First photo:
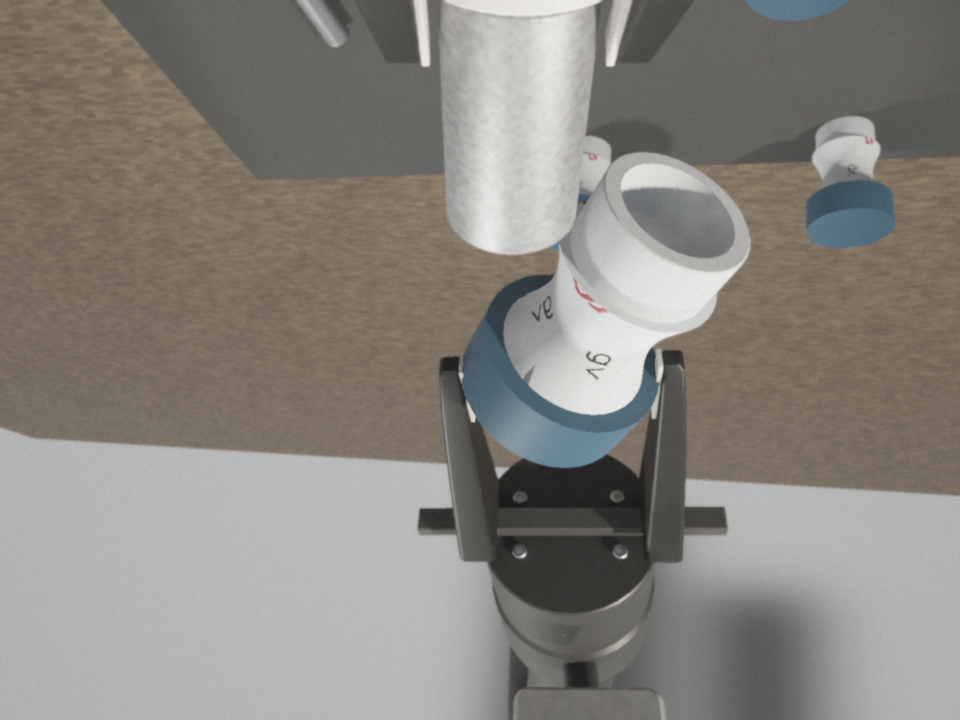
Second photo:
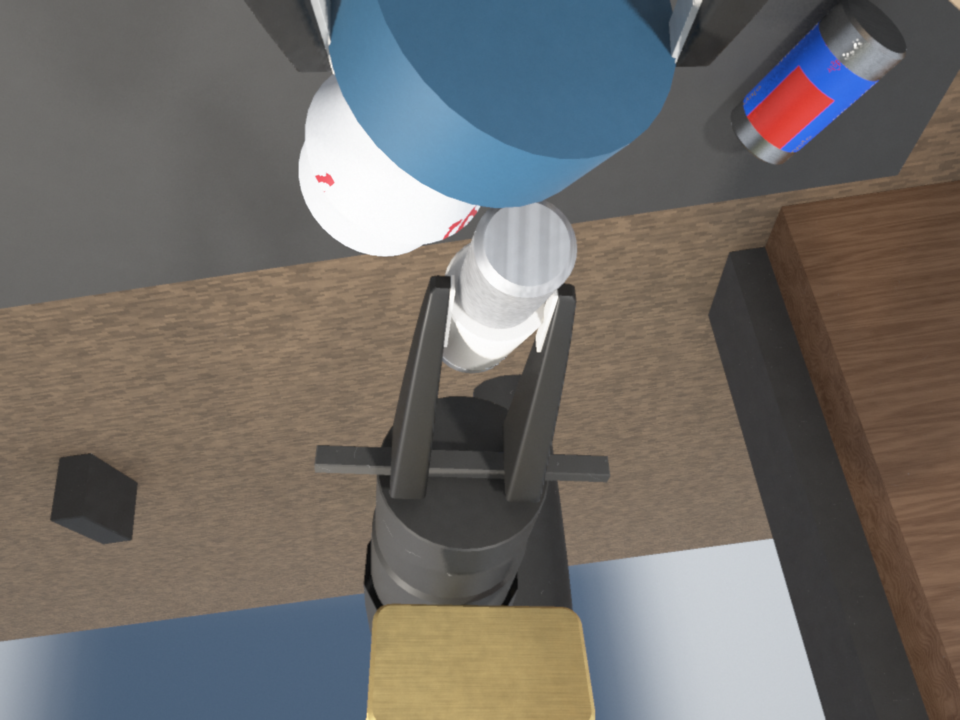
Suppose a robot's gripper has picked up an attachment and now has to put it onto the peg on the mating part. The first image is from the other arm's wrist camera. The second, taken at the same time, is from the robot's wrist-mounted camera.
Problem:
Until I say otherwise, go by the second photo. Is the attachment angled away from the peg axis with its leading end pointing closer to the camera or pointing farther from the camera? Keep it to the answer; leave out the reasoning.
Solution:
closer

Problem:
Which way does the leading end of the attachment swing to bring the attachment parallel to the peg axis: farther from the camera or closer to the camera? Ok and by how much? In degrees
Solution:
farther, 8°

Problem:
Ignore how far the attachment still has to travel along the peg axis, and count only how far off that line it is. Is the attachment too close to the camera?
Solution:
No.

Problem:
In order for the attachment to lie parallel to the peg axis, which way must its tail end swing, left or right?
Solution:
left
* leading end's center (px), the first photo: [678, 209]
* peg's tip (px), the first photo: [510, 218]
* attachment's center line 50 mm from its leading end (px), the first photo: [569, 355]
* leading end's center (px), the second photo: [375, 181]
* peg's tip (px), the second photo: [527, 243]
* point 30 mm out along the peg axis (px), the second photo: [557, 195]
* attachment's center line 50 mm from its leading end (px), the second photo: [485, 51]
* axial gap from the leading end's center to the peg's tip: 5.3 mm
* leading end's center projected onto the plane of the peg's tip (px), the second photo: [376, 190]
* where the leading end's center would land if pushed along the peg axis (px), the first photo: [684, 186]

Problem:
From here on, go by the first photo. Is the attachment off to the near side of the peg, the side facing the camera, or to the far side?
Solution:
far

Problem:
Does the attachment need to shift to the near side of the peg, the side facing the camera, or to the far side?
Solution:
near

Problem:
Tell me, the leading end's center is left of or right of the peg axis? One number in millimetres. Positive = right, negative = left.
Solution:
30.1
